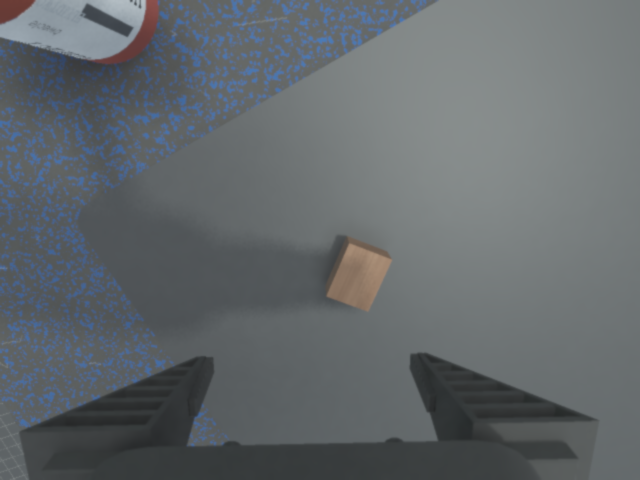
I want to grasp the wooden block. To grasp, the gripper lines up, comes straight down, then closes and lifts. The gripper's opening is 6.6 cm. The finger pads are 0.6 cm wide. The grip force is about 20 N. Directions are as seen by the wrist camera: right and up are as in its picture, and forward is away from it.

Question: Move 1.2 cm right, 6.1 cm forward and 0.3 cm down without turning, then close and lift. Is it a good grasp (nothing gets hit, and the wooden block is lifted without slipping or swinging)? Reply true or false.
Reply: false

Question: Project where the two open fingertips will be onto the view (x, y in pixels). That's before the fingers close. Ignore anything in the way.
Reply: (270, 333) and (409, 331)
